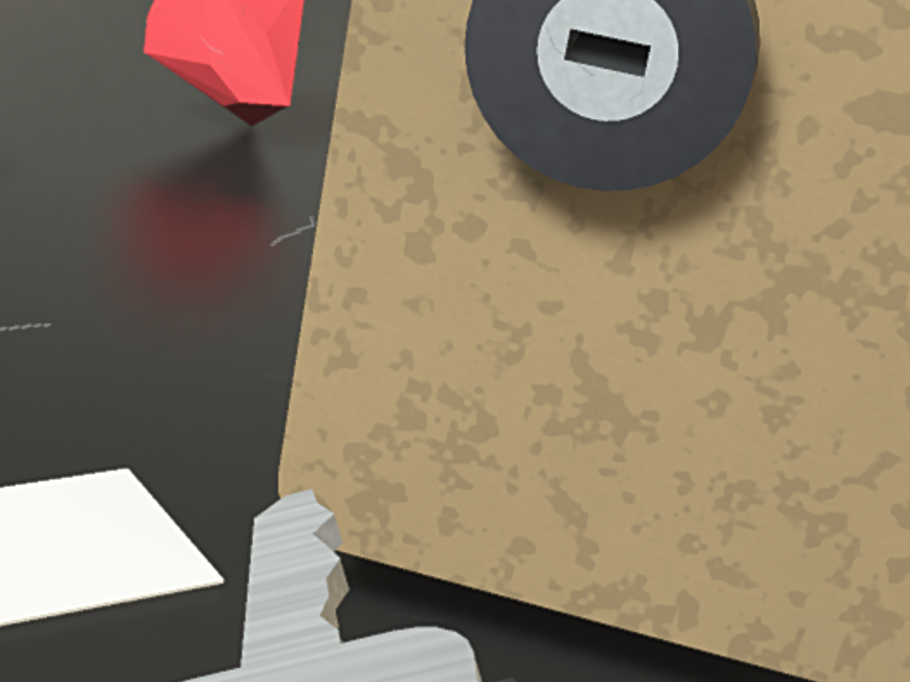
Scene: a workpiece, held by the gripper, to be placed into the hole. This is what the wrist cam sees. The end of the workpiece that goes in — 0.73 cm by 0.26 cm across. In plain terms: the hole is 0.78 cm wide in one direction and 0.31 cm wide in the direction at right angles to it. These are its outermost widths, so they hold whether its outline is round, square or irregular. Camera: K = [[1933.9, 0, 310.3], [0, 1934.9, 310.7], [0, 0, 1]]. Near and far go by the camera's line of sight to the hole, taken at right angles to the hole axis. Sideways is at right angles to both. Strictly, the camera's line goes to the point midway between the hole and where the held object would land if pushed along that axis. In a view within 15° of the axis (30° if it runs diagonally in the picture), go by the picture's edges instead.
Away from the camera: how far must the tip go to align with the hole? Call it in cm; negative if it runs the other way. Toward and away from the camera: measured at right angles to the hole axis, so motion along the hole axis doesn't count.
-3.3
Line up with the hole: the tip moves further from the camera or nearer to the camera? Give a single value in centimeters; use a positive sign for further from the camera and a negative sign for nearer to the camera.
-3.3
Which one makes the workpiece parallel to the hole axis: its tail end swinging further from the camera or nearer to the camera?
Further
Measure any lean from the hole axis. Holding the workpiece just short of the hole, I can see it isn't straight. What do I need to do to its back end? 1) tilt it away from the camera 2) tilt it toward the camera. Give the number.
1
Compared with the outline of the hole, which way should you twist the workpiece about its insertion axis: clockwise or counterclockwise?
Twist it clockwise.
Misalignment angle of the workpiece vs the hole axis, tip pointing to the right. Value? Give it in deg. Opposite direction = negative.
-12
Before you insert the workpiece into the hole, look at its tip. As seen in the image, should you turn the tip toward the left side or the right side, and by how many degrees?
The right side, 12 degrees
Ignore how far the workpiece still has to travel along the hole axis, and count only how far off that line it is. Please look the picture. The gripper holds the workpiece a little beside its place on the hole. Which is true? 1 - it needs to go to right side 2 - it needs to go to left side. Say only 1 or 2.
1
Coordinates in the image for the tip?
(303, 506)
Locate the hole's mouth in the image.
(607, 52)
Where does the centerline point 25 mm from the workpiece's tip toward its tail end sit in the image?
(297, 658)
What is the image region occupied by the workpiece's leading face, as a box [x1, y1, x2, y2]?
[286, 489, 320, 523]
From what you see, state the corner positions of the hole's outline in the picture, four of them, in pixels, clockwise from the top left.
(570, 28), (651, 45), (644, 77), (563, 59)
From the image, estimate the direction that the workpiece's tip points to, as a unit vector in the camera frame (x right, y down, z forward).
[0.01, -0.33, 0.95]
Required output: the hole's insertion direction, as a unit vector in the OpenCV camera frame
[0.27, -0.37, 0.89]
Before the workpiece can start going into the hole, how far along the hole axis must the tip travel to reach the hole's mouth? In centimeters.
4.4 cm
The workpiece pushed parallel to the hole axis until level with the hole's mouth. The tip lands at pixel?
(421, 307)
